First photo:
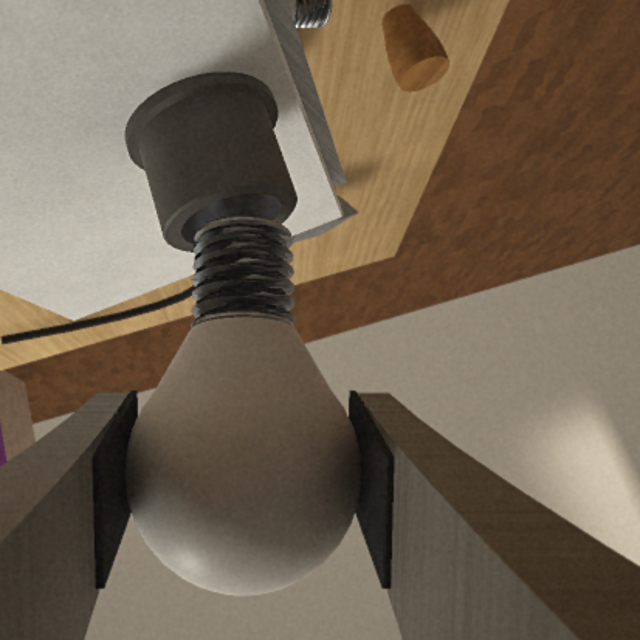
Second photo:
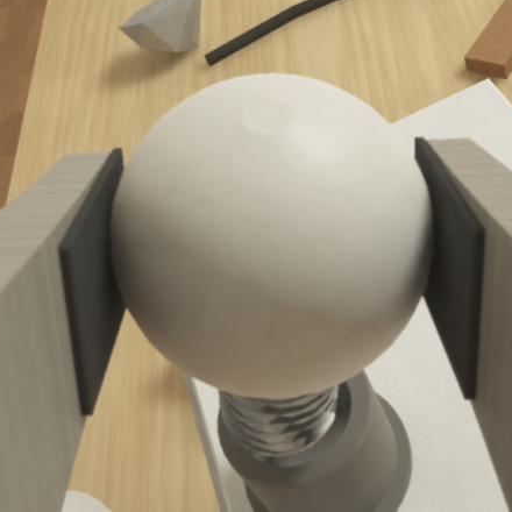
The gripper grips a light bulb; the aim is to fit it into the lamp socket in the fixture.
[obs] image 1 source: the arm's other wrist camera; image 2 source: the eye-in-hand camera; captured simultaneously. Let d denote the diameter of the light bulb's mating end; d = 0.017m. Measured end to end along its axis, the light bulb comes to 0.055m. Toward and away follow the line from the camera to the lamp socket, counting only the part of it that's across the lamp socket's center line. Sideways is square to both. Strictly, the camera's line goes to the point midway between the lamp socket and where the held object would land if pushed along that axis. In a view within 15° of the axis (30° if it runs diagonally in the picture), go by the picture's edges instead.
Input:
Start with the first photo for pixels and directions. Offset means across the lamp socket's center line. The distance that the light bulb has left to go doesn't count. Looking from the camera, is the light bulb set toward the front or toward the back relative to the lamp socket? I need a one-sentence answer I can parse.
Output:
It is set toward the front.
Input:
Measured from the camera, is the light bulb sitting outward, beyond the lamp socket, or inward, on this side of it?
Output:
Inward
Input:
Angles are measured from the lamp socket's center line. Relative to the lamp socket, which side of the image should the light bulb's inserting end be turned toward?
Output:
Left
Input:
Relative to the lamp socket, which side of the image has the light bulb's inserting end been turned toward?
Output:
Right
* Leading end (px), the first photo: (243, 235)
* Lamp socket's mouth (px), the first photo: (231, 220)
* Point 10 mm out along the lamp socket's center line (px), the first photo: (248, 273)
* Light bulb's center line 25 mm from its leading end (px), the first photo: (243, 382)
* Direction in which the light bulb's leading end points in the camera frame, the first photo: [0.00, -0.94, 0.35]
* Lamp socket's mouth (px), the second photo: (292, 408)
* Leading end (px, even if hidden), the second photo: (278, 404)
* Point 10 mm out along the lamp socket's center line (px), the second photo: (271, 375)
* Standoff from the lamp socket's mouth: 4 mm
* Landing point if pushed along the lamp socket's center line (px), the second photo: (286, 415)
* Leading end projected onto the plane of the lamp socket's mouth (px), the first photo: (237, 216)
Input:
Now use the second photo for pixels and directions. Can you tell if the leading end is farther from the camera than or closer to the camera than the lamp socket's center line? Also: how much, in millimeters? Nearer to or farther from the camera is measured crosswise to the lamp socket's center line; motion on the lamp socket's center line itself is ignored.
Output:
0 mm
